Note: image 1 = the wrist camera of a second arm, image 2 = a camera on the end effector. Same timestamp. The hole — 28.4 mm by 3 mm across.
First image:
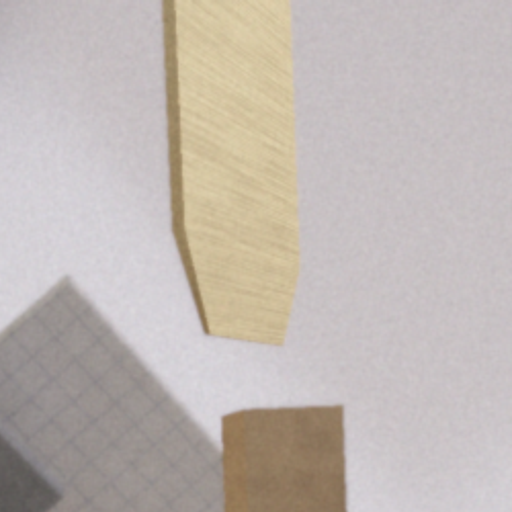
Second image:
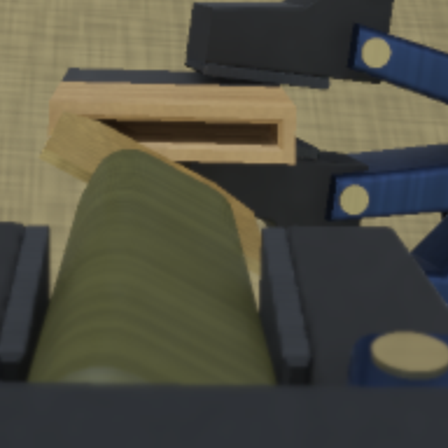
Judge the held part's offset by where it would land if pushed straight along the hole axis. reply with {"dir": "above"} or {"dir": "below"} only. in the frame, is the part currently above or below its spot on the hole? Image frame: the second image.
{"dir": "below"}

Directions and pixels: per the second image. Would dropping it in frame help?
No

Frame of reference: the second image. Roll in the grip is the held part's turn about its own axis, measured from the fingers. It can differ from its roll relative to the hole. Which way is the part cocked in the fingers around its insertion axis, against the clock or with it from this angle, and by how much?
With the clock, 28°

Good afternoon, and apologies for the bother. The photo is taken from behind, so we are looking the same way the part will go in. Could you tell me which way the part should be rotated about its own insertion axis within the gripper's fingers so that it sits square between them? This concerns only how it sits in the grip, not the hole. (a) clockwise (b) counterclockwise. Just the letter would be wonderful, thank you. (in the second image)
b

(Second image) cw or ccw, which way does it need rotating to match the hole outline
ccw

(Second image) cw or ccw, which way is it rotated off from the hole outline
cw

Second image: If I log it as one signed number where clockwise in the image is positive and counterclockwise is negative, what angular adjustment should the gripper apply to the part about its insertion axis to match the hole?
-27°

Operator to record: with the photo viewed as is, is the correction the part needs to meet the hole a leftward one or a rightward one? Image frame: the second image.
Rightward

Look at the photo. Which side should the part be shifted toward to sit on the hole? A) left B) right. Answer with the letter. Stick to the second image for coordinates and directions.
B

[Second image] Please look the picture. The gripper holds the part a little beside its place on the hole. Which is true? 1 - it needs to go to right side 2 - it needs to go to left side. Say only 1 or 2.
1
